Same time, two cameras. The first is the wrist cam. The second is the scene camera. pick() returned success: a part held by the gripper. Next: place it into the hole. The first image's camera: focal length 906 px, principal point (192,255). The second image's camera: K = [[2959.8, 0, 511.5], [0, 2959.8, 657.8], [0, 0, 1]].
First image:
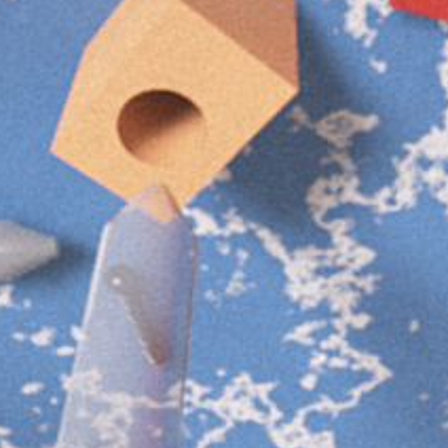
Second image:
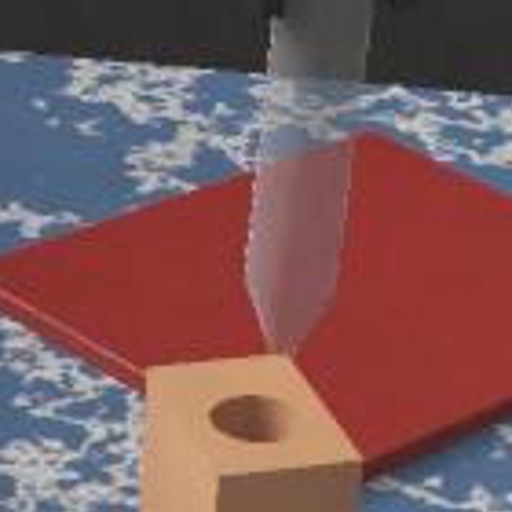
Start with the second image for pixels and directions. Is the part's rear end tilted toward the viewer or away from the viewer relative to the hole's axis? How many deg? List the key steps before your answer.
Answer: Tip at (281,351)
50 mm back along its center line: (308,127)
If it were straight, that would be at (300,124)
The difference has a component of 1.8 px toward the viewer
At about 2.11 px/mm, that's 1.8 / 2.11 = 0.9 mm
Its rear end leans asin(0.9 / 50) = 1° that way, so its tip points away from the viewer
Answer: 1° toward
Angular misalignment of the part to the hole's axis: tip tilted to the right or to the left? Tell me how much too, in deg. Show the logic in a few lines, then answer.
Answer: Tip at (281,351)
50 mm back along its center line: (308,127)
If it were straight, that would be at (300,124)
The difference has a component of 8.6 px to the right
At about 5.17 px/mm, that's 8.6 / 5.17 = 1.7 mm
Its rear end leans asin(1.7 / 50) = 2° that way, so its tip points to the left
Answer: 2° left
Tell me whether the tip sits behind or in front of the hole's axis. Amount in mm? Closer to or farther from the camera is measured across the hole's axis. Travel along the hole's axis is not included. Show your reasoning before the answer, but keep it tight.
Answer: The second image: tip at (281,351), hole at (256,418)
The first image: tip at (158,191), hole at (162,129)
Let g be the gap along the axis, d the offset away from the second image's camera, and s the offset to the right in the second image
s ≈ 4.0 mm
In the second image it looks 13.9 mm out along the axis: 0.87 g + 0.49 d = 13.9
In the first image it looks 12.3 mm out along the axis: 0.54 g - 0.54 d + 0.64 s = 12.3
Solving: g = 16.7 mm, d = -1.3 mm
Answer: 1.3 mm in front
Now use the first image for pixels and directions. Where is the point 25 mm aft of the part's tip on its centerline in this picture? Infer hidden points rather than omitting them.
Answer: (145,276)
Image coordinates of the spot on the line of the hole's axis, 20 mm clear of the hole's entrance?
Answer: (152,183)
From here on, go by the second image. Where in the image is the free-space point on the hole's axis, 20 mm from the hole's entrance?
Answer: (263,333)
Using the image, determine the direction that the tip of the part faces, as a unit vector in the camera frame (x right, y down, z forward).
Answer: [-0.15, 0.81, 0.56]
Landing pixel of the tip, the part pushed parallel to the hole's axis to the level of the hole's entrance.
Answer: (275,423)
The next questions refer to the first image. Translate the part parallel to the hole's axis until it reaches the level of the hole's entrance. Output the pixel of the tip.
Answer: (166,145)
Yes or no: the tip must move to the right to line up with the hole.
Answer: no
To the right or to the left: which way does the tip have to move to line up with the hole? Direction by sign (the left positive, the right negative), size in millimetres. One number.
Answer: +1.5
